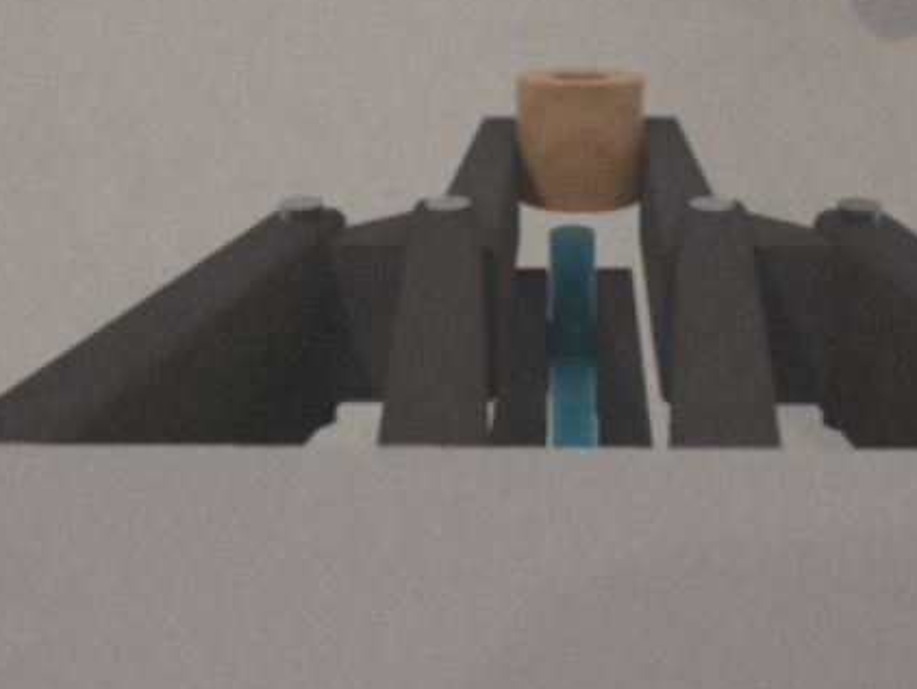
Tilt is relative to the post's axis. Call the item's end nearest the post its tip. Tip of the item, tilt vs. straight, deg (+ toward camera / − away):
7°

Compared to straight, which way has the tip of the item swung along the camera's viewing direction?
Toward the camera

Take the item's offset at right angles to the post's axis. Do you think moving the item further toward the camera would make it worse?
Yes

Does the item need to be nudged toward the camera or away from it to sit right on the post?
Away from it

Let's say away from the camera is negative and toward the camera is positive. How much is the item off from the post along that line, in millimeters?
+4 mm

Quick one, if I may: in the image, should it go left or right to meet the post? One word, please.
left

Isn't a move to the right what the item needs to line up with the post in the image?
No

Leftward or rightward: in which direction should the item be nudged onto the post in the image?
Leftward
